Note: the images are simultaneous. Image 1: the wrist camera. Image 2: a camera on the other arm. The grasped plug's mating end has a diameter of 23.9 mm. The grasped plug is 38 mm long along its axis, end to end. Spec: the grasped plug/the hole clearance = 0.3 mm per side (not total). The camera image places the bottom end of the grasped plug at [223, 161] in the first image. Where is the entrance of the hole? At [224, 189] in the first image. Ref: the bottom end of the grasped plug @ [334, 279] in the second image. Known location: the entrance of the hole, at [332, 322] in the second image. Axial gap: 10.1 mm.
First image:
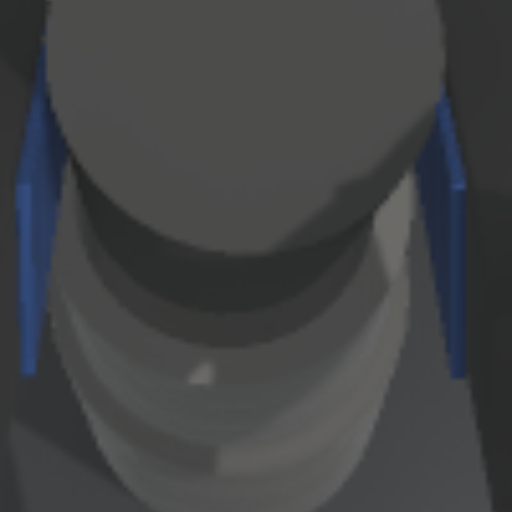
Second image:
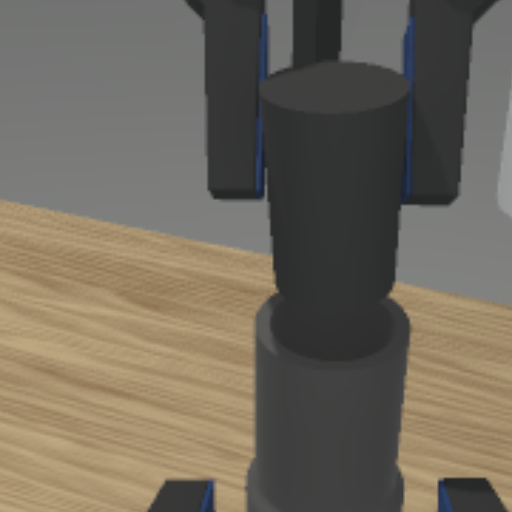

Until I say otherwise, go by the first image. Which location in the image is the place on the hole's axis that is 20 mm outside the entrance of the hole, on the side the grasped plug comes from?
[222, 132]

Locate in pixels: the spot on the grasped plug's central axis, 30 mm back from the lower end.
[239, 74]

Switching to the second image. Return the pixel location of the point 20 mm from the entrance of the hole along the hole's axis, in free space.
[336, 233]

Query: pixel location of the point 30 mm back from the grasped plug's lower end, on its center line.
[334, 129]

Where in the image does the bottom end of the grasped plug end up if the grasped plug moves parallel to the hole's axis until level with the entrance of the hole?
[332, 323]

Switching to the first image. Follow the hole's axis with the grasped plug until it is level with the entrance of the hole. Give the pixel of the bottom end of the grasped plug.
[224, 188]

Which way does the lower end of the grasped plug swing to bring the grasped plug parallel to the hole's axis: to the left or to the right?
right

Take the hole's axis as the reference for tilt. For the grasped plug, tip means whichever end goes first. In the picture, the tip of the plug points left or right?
left

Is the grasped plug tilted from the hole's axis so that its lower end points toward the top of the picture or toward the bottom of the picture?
up

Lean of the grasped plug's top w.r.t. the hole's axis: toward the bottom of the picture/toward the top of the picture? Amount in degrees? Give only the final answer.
down, 2°

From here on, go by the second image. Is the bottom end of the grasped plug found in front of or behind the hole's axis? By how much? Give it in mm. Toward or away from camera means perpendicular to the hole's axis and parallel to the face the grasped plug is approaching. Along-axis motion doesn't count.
0 mm
